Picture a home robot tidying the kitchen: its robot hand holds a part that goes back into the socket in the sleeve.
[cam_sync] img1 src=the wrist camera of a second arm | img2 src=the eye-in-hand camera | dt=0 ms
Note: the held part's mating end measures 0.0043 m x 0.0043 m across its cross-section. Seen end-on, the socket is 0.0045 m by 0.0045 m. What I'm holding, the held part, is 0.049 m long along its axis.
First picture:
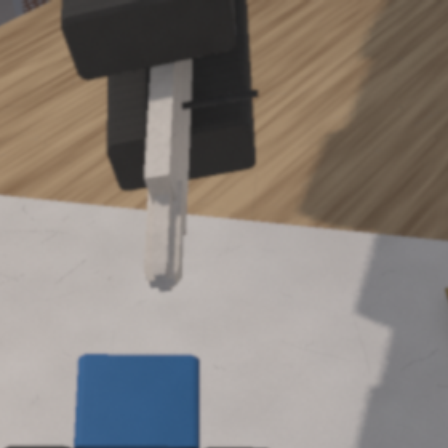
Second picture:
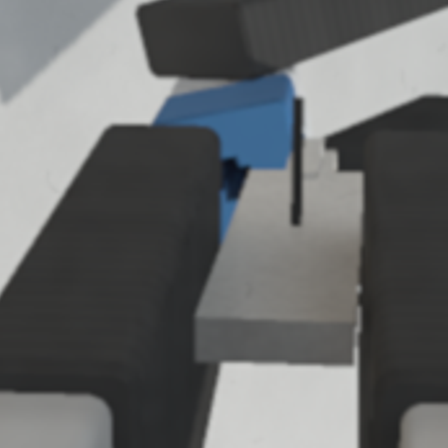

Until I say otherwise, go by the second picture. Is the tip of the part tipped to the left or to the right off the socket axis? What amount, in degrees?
Right, 1°
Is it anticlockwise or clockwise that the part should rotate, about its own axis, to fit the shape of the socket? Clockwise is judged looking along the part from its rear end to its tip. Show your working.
Across its tip, its midline runs from [298, 156] to [330, 157]
Matched to the socket, that would run from [298, 159] to [330, 154]
So it's rolled about 13° clockwise
Final answer: Anticlockwise
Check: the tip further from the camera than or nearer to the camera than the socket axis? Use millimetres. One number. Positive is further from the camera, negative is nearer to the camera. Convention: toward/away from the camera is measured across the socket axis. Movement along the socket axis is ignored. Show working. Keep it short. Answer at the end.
The second picture: tip at [314, 156], socket at [230, 179]
The first picture: tip at [162, 283], socket at [140, 386]
Let g be the gap along the axis, d the offset away from the second picture's camera, and s the offset to the right in the second picture
s ≈ 7.5 mm
In the second picture it looks -4.5 mm out along the axis: 0.29 g + 0.95 d - 0.09 s = -4.5
In the first picture it looks 12.1 mm out along the axis: 0.84 g - 0.25 d + 0.48 s = 12.1
Solving: g = 8.2 mm, d = -6.5 mm
Final answer: -6.5
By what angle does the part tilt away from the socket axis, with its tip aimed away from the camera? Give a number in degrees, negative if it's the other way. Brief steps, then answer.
If it were straight, the part would be seen about 15° from end-on
It's seen about 14° from end-on
Its rear end leans 15 - 14 = 1° nearer to the camera, so its tip points further from the camera
Final answer: 1
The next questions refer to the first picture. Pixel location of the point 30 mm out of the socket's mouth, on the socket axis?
[144, 199]
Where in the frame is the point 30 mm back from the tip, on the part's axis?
[171, 97]
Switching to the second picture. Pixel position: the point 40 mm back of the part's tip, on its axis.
[285, 293]
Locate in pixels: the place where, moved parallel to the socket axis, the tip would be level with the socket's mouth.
[317, 136]
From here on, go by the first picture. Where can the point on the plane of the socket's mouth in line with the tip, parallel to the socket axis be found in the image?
[161, 340]
